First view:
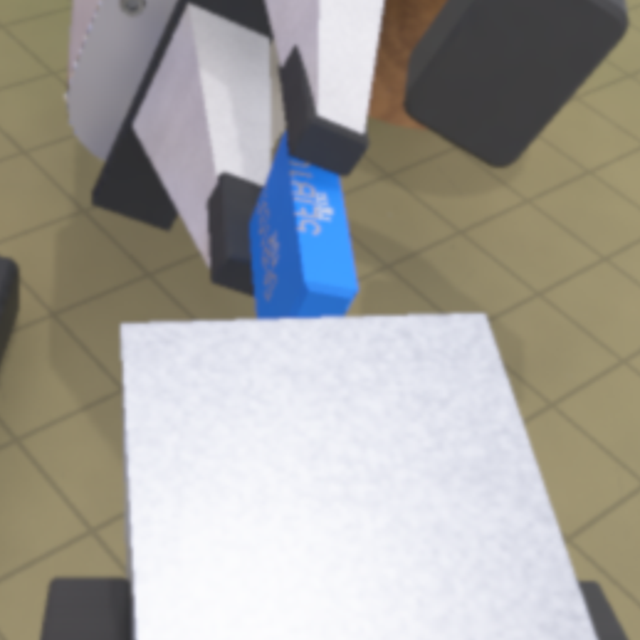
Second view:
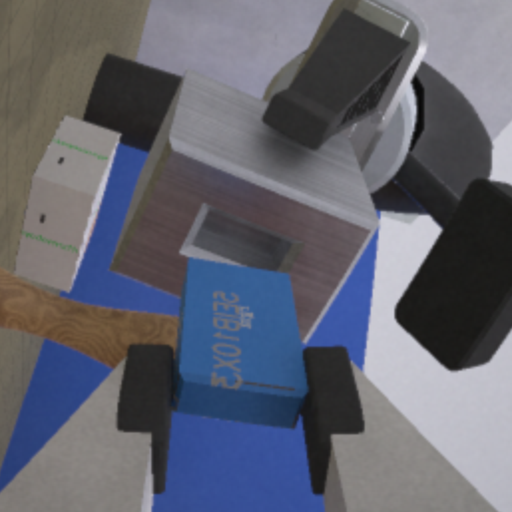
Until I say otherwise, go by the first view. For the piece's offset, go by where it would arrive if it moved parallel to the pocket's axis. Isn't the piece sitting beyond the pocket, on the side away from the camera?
Yes

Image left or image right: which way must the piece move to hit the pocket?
Image left

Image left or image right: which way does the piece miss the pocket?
Image right

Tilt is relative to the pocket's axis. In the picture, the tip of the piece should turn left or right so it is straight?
right

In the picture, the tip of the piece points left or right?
left

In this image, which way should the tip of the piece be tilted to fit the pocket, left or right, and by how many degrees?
Right, 3 degrees
